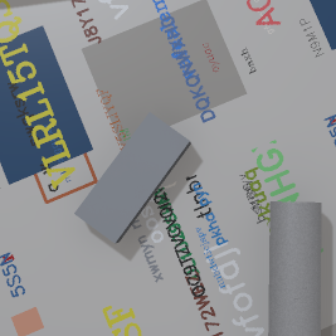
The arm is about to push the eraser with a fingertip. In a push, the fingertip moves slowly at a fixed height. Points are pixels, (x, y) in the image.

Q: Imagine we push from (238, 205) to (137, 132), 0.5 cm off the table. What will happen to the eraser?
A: It slides, and turns counterclockwise by about 40° (seen from above).
